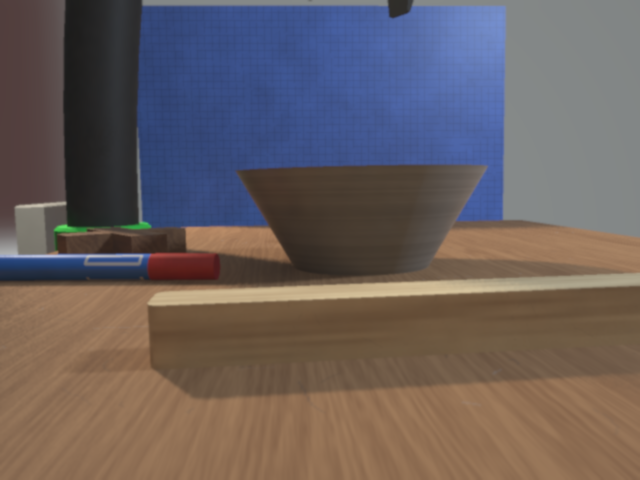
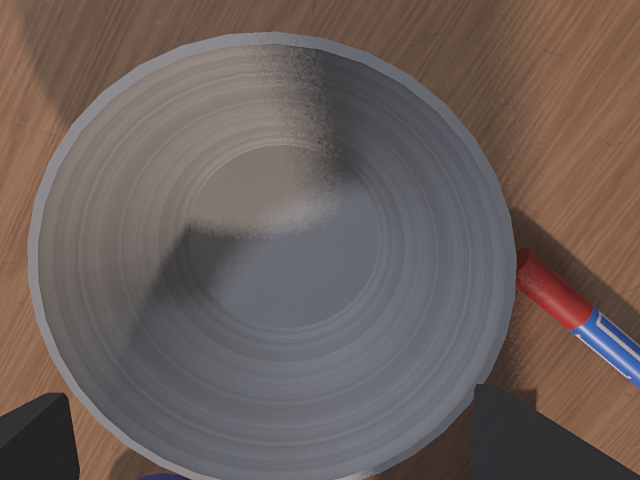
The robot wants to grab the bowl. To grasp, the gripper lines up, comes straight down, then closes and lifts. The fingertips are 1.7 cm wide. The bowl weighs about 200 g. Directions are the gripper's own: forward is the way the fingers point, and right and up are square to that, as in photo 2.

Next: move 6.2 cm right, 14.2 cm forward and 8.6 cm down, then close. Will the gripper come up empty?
Yes.

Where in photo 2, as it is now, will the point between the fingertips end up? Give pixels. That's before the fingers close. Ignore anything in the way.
[446, 406]

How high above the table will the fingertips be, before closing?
2.7 cm

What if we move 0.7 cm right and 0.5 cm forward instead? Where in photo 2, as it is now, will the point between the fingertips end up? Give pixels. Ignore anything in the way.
[315, 412]

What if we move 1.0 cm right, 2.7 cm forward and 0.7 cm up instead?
[327, 321]
